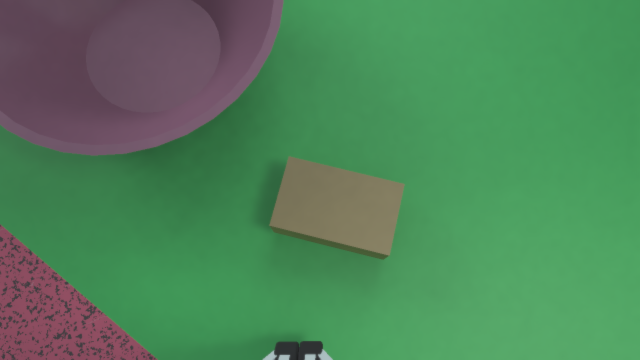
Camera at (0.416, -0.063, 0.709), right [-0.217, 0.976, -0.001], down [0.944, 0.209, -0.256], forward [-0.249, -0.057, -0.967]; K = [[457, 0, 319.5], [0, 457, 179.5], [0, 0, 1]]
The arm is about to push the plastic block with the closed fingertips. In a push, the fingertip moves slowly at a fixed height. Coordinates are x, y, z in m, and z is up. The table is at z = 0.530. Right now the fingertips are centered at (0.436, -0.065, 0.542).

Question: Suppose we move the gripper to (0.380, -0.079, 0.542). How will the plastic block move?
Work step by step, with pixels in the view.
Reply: The push goes from (299, 357) to (296, 195).
In the view, it goes mostly up.
The center of mass is at (336, 209).
The push's line passes left of the center of mass.
Pushing up, left of the center of mass, turns it clockwise.
Answer: It slides, and turns clockwise by about 40° (seen from above).
